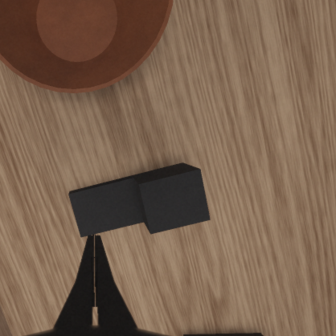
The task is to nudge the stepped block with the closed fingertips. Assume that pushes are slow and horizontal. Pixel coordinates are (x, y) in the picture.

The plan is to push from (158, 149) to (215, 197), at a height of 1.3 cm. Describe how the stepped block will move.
It slides, and turns clockwise by about 30° (seen from above).
